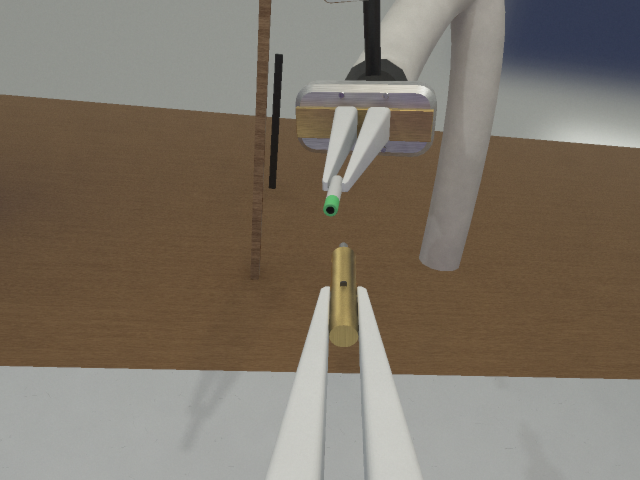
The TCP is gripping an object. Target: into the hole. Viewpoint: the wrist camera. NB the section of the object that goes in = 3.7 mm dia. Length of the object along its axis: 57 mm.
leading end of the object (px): [343, 246]
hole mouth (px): [330, 210]
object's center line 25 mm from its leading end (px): [343, 279]
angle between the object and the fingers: 0 degrees
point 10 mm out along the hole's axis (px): [328, 219]
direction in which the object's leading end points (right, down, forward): [0.05, -0.50, 0.86]
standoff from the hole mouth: 28.8 mm
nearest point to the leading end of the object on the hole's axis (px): [323, 239]
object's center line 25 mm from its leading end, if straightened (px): [338, 278]
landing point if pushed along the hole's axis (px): [348, 216]
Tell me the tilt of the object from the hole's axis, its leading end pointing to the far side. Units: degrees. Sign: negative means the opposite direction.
1
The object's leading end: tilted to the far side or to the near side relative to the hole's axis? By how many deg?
1 degree to the far side
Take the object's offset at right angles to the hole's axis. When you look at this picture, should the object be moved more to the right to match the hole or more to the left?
left
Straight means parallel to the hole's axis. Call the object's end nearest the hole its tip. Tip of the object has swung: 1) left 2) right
1
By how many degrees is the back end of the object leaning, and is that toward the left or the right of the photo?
4°, toward the right.
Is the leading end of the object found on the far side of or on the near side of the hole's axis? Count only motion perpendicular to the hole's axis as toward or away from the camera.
far side
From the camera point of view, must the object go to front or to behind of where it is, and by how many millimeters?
To front, 1.3 mm
